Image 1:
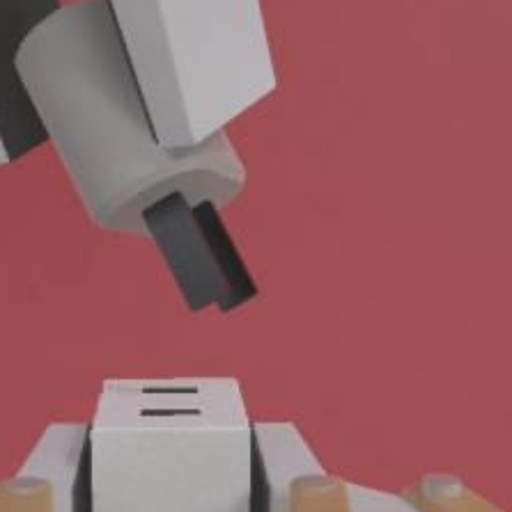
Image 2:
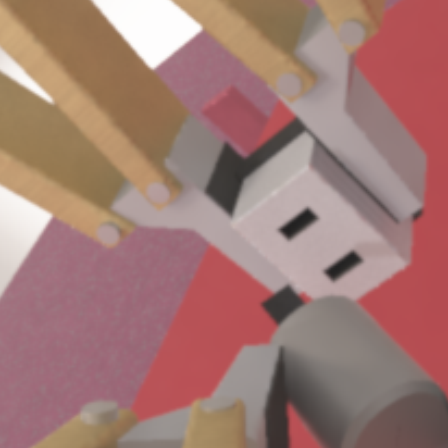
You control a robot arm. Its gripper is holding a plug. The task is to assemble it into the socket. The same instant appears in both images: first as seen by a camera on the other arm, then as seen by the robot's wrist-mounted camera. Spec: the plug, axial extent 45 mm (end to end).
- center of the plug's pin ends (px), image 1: [227, 303]
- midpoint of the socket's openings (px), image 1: [170, 400]
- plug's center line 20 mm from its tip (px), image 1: [166, 184]
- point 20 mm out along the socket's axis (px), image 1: [169, 263]
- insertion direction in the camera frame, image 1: [0.01, 0.98, 0.19]
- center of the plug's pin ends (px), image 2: [288, 317]
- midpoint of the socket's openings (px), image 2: [321, 245]
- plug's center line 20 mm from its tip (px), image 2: [339, 376]
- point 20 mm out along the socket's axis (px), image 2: [310, 308]
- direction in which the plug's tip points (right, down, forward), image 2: [-0.50, -0.46, 0.73]
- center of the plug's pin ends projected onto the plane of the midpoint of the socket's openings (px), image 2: [297, 274]
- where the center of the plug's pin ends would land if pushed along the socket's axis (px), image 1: [227, 397]

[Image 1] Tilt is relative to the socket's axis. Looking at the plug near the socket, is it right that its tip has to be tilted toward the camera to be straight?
No

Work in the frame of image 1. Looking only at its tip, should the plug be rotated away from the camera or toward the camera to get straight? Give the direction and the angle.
Away from the camera, 21°

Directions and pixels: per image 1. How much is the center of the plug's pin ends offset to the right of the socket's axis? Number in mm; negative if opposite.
8.3

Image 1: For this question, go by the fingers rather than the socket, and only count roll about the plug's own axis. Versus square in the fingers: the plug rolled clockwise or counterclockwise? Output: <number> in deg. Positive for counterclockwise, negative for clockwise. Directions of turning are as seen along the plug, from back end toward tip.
21

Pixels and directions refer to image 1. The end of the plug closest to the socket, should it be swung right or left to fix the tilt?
It should be swung left.

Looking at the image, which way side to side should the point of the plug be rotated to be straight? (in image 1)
Left

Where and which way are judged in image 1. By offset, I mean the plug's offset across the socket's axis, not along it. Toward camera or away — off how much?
2.2 mm away from the camera.

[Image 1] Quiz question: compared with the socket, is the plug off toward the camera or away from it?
Away from it

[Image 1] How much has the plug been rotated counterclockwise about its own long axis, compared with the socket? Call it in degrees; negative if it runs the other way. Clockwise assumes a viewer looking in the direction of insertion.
-19

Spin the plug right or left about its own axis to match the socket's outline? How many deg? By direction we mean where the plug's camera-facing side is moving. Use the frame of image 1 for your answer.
right, 19°

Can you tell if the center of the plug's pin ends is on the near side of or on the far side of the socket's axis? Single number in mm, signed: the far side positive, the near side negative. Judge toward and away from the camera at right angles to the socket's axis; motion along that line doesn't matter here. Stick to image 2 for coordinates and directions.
7.8
